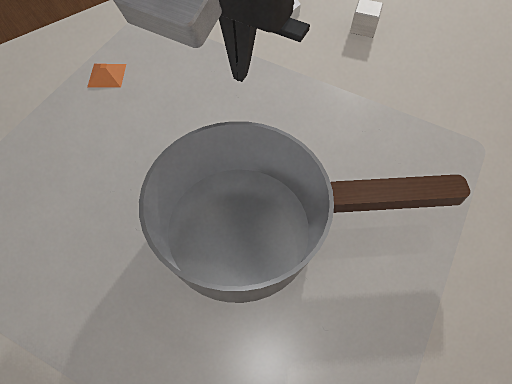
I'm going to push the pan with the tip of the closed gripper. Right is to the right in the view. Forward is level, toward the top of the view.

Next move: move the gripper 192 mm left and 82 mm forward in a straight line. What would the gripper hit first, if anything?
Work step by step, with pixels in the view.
Path of the gripper's tip: [240, 78] to [56, 19]
Height above the table: 67 mm to 67 mm
Nothing is in the way.
Answer: Nothing
